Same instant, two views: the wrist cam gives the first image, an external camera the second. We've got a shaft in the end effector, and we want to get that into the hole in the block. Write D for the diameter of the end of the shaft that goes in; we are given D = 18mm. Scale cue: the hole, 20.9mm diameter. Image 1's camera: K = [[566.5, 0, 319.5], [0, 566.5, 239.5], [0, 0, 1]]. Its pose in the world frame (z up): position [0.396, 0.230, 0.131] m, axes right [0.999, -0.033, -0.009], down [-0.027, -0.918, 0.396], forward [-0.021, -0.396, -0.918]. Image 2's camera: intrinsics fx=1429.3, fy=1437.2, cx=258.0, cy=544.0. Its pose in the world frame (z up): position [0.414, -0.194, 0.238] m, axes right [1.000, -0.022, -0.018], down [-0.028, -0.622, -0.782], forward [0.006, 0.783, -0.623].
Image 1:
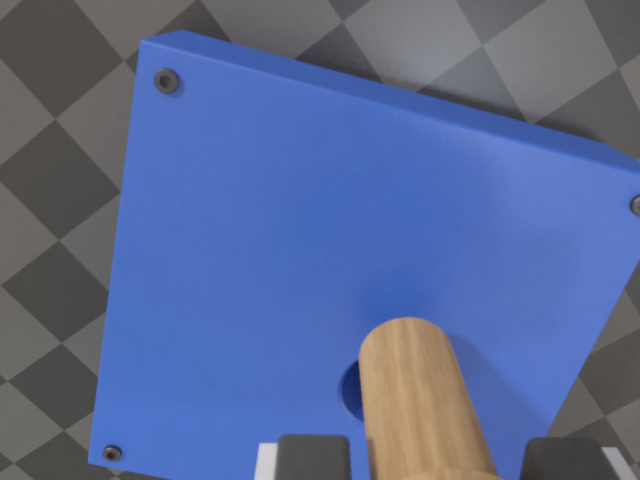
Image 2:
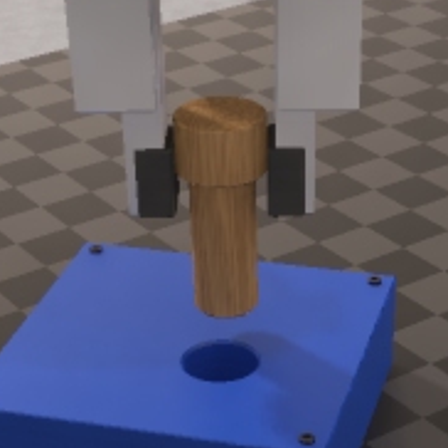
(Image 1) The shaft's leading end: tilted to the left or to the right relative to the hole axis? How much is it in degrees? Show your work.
Leading end at x=405, y=354
30 mm back along its center line: x=431, y=474
If it were straight, that would be at x=431, y=474
The difference has a component of 0.0 px to the right
At about 6.94 px/mm, that's 0.0 / 6.94 = 0.0 mm
Its tail end leans asin(0.0 / 30) = 0° that way
So: 0 deg

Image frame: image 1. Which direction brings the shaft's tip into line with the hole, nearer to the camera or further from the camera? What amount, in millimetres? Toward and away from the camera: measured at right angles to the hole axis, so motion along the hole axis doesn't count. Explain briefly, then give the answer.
Image 1: leading end at x=405, y=354, hole at x=389, y=392
Image 2: leading end at x=226, y=304, hole at x=220, y=360
Let g be the gap along the axis, d the offset away from image 1's camera, and s the offset to the right in image 1
s ≈ 4.7 mm
In image 1 it looks -6.6 mm out along the axis: 0.63 g + 0.78 d - 0.02 s = -6.6
In image 2 it looks 15.5 mm out along the axis: 0.86 g - 0.51 d + 0.08 s = 15.5
Solving: g = 8.5 mm, d = -15.2 mm
So: Further, 15.2 mm

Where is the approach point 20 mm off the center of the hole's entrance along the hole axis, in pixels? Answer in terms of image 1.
x=400, y=461

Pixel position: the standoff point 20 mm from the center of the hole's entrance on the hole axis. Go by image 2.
x=218, y=296

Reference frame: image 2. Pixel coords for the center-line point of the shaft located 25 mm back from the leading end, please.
x=223, y=222

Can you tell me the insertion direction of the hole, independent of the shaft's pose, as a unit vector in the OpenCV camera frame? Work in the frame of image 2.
[0.02, 0.78, 0.62]

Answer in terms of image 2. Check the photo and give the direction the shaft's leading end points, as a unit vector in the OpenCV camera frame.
[0.02, 0.78, 0.62]

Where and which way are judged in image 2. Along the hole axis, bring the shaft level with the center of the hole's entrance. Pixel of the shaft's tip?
x=227, y=331

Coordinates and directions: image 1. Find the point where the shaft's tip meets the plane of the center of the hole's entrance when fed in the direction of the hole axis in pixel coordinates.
x=399, y=330
